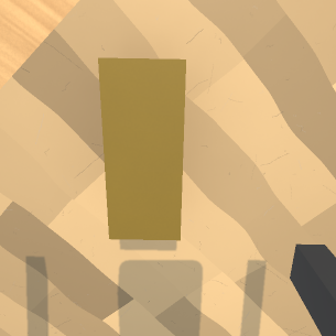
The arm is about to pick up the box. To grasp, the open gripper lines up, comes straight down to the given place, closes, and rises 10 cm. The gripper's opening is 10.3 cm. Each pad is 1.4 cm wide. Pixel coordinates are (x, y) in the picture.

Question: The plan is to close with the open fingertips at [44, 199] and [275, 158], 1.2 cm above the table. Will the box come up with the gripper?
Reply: Yes.
